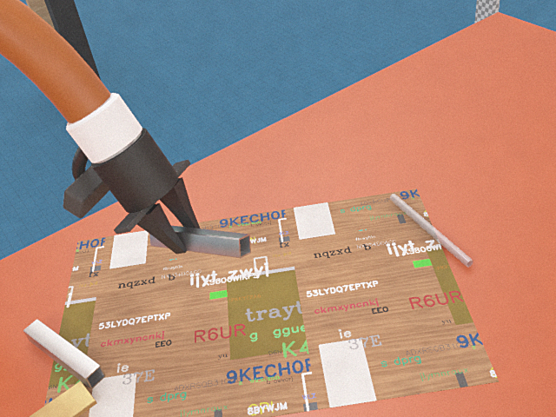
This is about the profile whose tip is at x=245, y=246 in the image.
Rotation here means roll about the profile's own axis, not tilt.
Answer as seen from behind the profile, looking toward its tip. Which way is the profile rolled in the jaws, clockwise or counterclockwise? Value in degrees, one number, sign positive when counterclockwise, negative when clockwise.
26.9
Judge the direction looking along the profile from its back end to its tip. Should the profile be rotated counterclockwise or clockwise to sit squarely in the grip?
Clockwise
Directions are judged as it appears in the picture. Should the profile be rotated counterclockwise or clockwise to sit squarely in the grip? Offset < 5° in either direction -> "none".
Counterclockwise
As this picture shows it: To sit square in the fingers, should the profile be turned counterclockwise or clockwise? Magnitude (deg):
26.9° counterclockwise
